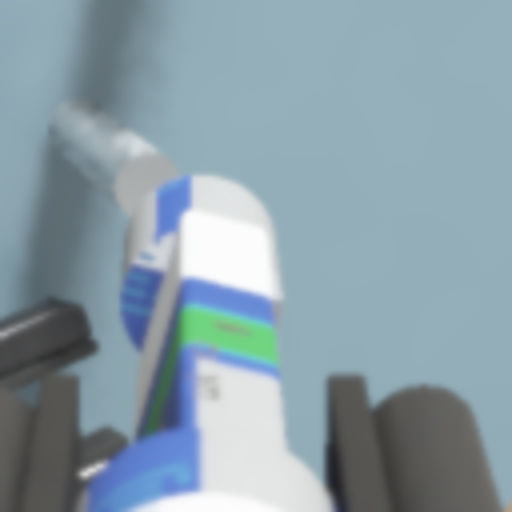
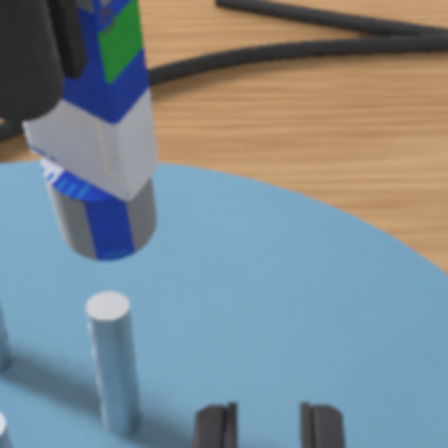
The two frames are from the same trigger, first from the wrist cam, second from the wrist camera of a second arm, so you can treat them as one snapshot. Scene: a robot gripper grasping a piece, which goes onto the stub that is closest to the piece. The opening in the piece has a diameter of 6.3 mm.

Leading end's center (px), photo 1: [200, 246]
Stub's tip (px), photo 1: [147, 186]
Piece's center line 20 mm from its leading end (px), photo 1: [201, 346]
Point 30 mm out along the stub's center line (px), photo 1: [264, 284]
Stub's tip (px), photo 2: [107, 305]
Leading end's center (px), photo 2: [108, 221]
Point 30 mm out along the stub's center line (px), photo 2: [80, 101]
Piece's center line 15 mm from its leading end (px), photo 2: [91, 140]
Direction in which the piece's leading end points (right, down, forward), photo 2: [-0.01, 0.41, 0.91]
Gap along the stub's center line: 13.9 mm
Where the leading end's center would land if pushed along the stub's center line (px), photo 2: [118, 306]
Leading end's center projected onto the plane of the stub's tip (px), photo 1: [150, 203]
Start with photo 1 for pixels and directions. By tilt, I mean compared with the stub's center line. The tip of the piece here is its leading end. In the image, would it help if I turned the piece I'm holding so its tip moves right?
No
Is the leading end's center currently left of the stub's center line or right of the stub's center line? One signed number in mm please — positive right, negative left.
0.2
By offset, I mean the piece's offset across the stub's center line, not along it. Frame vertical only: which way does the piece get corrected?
Toward the top
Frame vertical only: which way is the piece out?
Toward the bottom
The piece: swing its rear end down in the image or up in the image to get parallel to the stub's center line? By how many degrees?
5° up
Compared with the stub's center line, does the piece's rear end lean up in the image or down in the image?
Down
